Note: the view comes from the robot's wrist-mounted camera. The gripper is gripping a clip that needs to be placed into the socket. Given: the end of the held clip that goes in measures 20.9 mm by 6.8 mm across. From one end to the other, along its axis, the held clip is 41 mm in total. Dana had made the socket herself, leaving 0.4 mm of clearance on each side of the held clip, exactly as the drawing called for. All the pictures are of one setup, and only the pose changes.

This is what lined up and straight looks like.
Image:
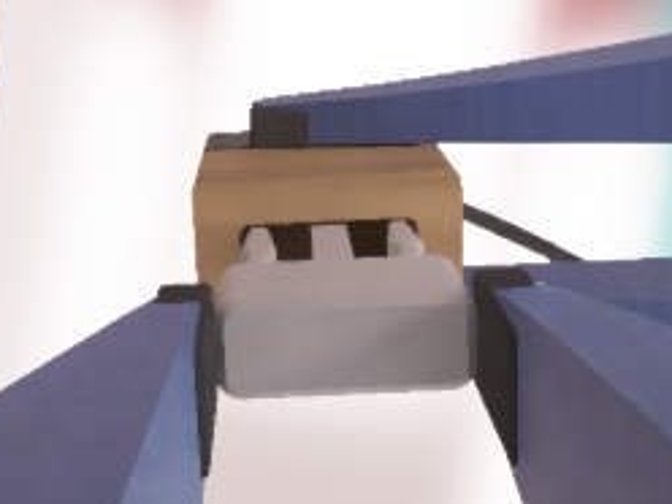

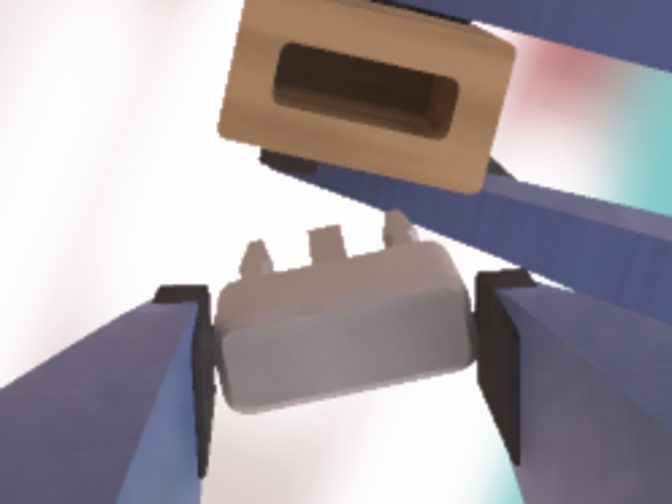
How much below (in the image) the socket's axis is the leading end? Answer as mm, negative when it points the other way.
19.4
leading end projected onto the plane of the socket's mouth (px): (328, 251)

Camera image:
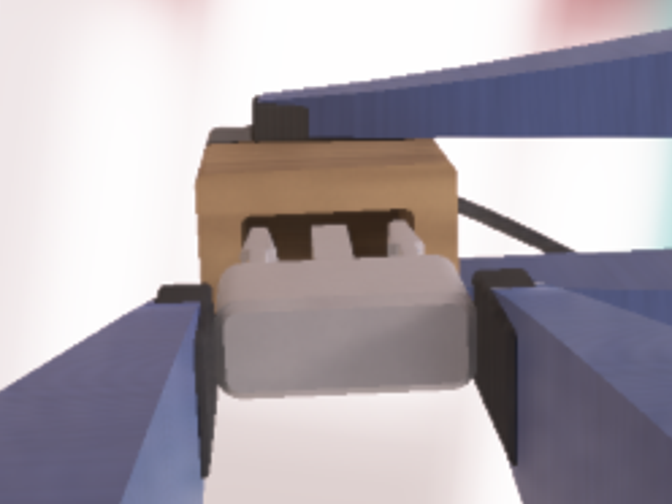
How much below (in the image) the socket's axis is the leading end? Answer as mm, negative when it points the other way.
0.0
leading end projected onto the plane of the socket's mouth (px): (327, 242)

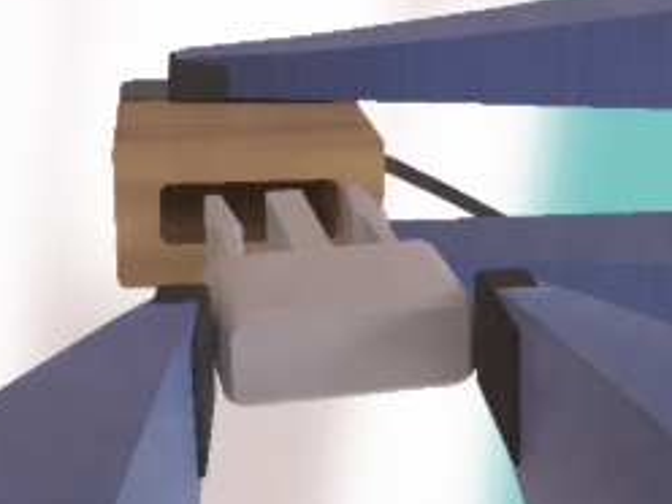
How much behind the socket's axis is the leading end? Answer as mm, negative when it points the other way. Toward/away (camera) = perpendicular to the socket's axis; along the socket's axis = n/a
1.4
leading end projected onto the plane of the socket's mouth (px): (282, 214)

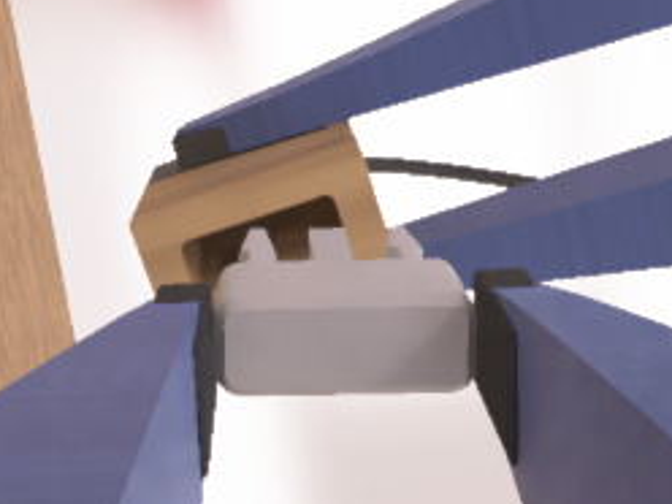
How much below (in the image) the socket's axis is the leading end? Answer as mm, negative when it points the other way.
-2.6
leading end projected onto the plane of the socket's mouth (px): (321, 225)

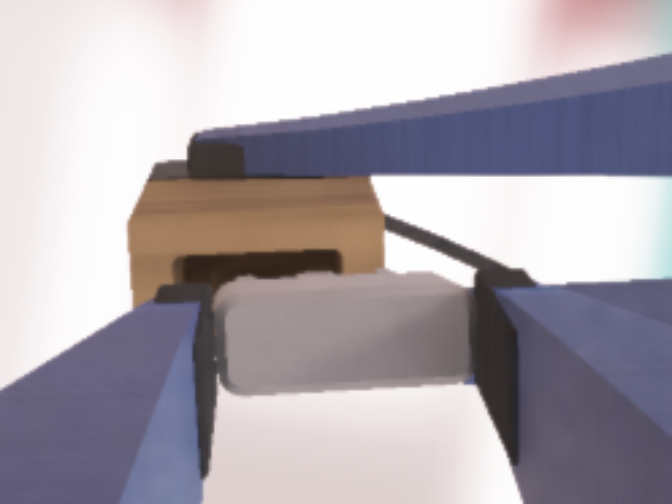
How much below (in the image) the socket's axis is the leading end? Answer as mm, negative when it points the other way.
0.3
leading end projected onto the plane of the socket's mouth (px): (313, 284)

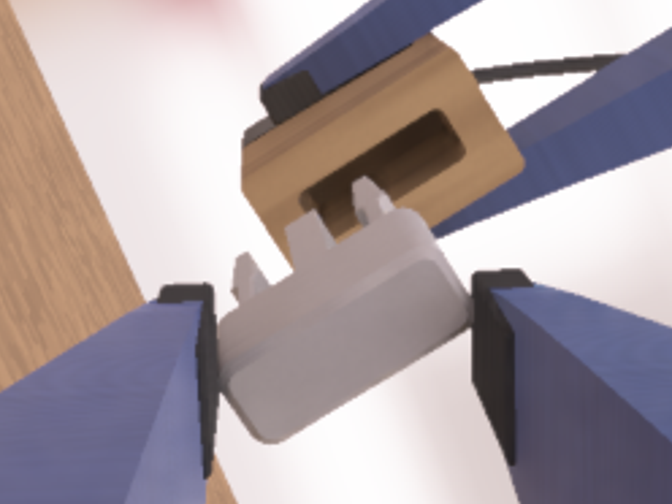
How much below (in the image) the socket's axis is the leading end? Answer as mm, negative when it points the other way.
5.8
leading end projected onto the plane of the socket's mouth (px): (310, 219)

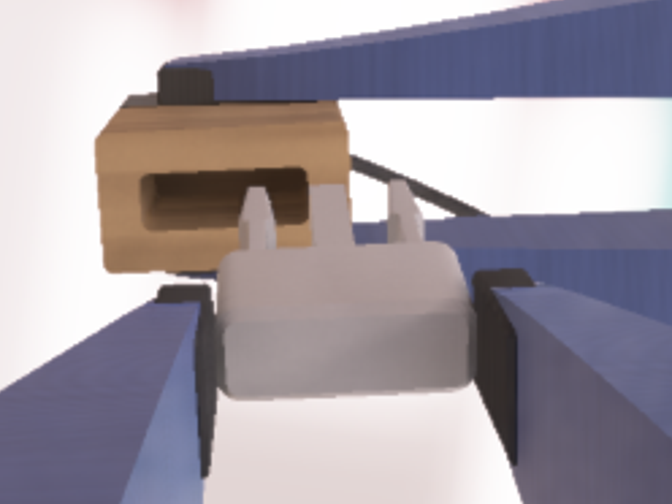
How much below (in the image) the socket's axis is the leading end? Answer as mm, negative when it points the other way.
-1.0
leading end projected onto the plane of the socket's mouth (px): (323, 192)
